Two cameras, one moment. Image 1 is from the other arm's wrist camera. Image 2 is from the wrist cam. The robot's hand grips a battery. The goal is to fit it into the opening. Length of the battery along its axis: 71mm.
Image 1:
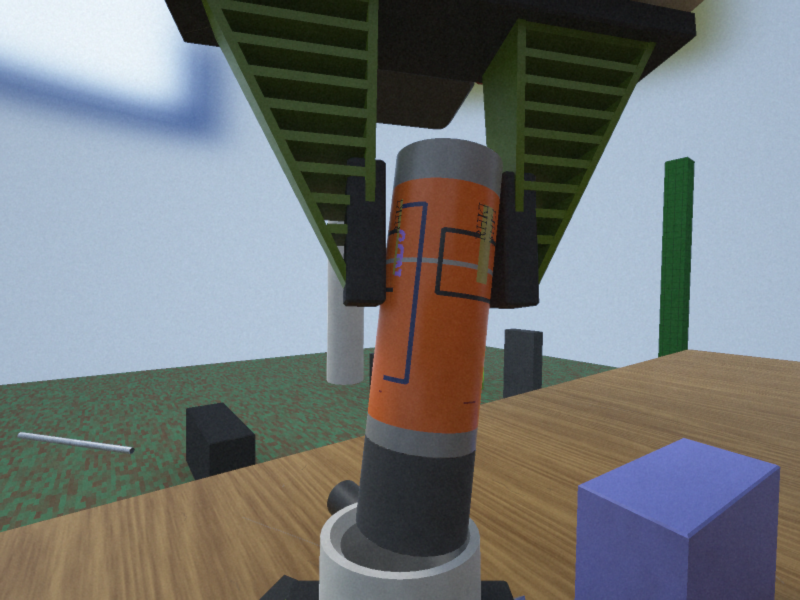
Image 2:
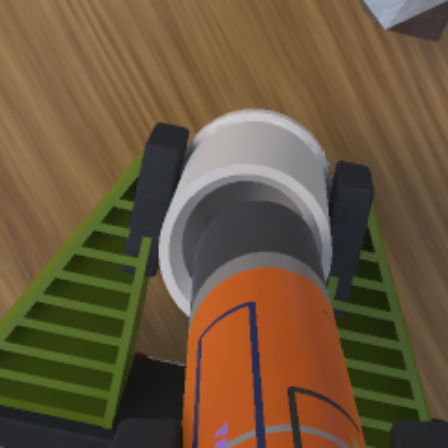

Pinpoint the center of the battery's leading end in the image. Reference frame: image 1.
(411, 523)
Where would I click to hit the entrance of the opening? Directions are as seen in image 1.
(400, 529)
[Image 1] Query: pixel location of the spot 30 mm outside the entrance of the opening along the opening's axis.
(400, 368)
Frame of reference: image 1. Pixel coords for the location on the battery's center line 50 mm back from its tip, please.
(438, 261)
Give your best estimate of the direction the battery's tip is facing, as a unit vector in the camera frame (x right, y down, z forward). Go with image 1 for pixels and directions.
[-0.11, 0.99, -0.06]
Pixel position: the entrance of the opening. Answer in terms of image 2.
(245, 250)
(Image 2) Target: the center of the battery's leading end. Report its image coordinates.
(256, 260)
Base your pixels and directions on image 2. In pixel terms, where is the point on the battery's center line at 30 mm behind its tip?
(267, 393)
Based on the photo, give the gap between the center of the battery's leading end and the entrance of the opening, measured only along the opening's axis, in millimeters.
1.2 mm
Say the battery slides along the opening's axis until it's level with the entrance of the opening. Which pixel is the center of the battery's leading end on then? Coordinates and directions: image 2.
(256, 256)
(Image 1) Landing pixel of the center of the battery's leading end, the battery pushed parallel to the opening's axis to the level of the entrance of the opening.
(411, 530)
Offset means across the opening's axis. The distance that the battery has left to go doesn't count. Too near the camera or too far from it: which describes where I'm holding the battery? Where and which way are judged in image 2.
Too far from it.
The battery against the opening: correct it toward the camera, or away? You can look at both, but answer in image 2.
toward the camera
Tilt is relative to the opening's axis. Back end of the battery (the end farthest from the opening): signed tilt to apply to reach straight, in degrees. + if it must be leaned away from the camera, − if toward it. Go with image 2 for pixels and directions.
-2°
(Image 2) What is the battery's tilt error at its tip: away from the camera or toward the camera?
The tip is off by 2° toward the camera.
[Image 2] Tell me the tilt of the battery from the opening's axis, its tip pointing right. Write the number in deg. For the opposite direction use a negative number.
-6
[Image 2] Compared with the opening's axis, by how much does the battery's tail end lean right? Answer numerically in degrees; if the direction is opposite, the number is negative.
6
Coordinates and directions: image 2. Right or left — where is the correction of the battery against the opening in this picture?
Left
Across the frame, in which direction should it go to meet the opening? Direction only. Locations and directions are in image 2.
left
